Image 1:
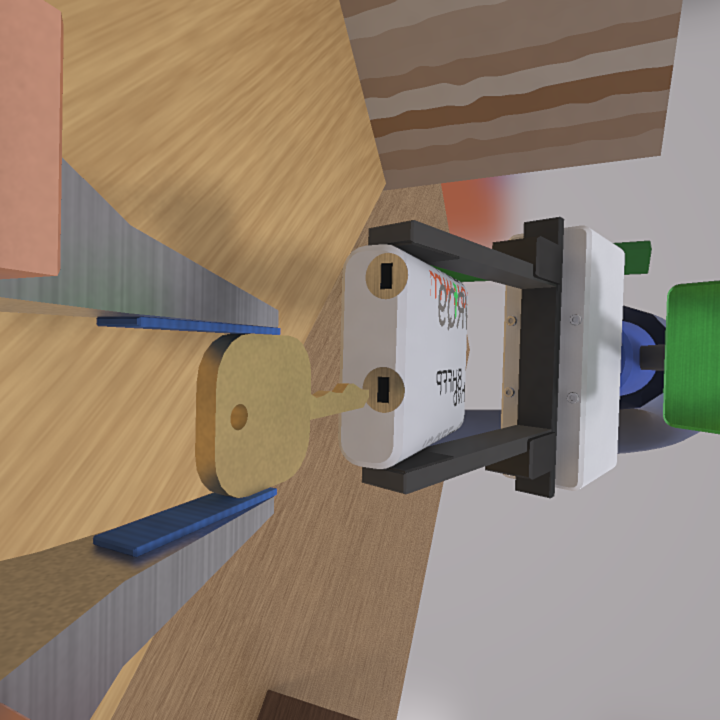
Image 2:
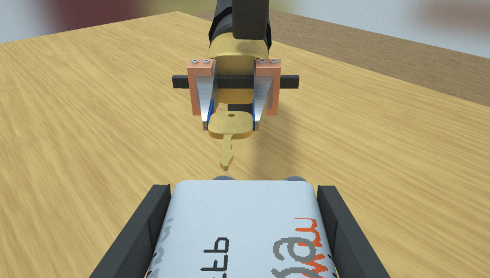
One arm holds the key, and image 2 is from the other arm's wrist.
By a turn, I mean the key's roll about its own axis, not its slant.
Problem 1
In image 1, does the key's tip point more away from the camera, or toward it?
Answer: away
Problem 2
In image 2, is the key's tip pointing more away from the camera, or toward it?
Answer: toward
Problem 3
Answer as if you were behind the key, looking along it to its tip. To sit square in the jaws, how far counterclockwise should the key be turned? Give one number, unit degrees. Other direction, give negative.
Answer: 0
